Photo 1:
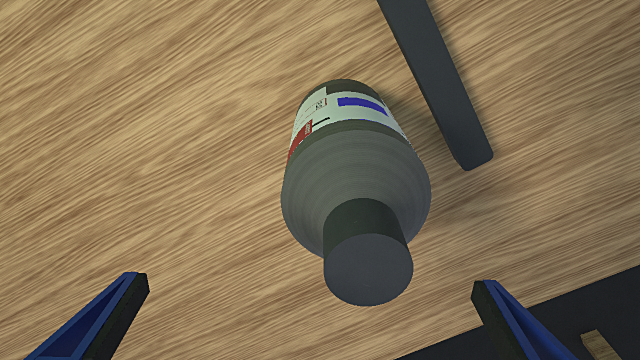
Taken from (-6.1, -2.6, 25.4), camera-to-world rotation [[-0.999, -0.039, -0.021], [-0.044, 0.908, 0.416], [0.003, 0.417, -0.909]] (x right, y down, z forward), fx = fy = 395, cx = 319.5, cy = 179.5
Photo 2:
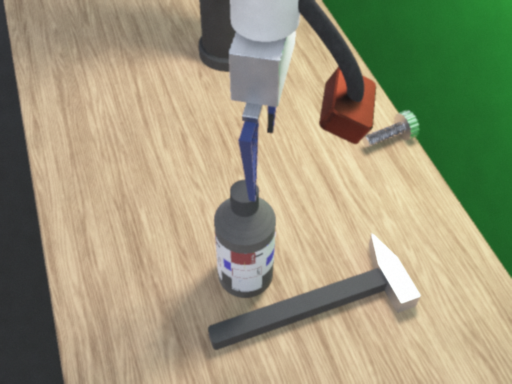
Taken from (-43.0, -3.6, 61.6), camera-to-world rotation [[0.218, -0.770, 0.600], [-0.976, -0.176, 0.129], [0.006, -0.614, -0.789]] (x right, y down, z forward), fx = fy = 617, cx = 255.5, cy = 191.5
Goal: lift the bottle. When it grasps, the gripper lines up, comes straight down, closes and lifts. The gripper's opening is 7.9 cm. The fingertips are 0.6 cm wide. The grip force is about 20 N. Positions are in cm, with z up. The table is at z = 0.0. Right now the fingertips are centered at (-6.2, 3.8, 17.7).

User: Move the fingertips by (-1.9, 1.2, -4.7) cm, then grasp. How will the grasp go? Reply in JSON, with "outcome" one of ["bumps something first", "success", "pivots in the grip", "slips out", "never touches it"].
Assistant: {"outcome": "success"}
